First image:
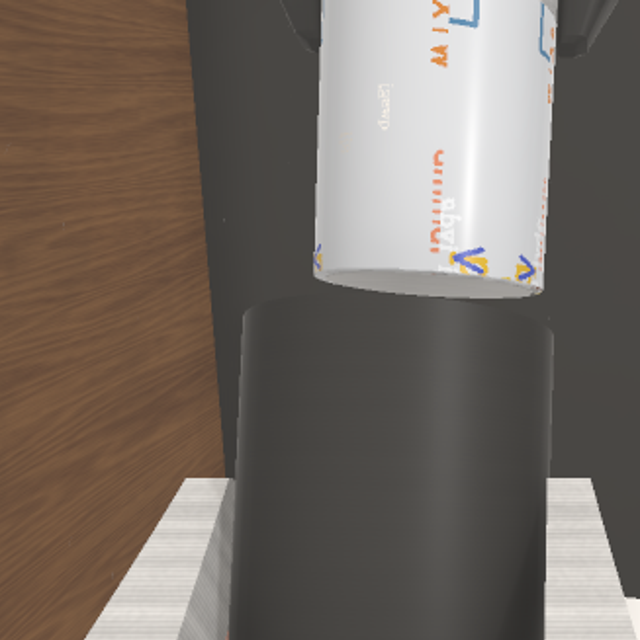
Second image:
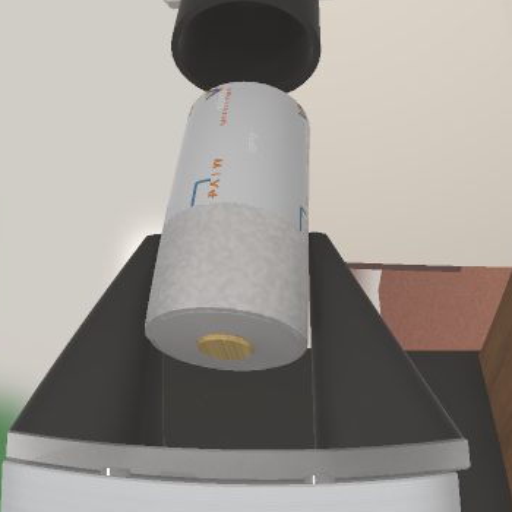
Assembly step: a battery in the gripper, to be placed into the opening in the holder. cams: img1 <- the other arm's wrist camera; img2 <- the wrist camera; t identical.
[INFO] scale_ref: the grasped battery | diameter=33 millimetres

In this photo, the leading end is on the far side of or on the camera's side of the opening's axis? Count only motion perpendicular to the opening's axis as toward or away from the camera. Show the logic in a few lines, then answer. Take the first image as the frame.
The first image: leading end at (430, 286), opening at (402, 331)
The second image: leading end at (248, 128), opening at (245, 52)
Let g be the gap along the axis, d the offset away from the first image's camera, and s the offset to the right in the first image
s ≈ 3.4 mm
In the first image it looks 6.8 mm out along the axis: 0.98 g - 0.2 d = 6.8
In the second image it looks 20.0 mm out along the axis: 0.7 g + 0.67 d + 0.23 s = 20.0
Solving: g = 10.5 mm, d = 17.7 mm
=> far side
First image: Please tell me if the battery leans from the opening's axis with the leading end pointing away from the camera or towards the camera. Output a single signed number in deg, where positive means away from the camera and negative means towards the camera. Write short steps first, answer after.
Leading end at (430, 286)
30 mm back along its center line: (438, 75)
If it were straight, that would be at (437, 87)
The difference has a component of 14.9 px towards the camera
At about 3.25 px/mm, that's 14.9 / 3.25 = 4.6 mm
Its tail end leans asin(4.6 / 30) = 9° that way, so its leading end points away from the camera
=> 9
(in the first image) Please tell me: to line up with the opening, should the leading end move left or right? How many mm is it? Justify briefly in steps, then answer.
Leading end at (430, 286), opening at (402, 331)
Gap along the axis ≈ 10.6 mm
Pushed straight in, it lands at (427, 358)
Its miss has a component of 25.6 px right
Scale that way ≈ 7.44 px/mm
Offset = 25.6 / 7.44 = 3.4 mm
=> left, 3.4 mm
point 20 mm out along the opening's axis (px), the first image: (408, 177)
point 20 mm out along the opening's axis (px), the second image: (240, 113)
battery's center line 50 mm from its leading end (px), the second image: (229, 296)
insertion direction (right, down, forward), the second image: [-0.05, -0.86, 0.51]
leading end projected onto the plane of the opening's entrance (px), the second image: (250, 98)
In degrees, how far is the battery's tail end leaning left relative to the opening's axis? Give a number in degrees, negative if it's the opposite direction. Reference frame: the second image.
3
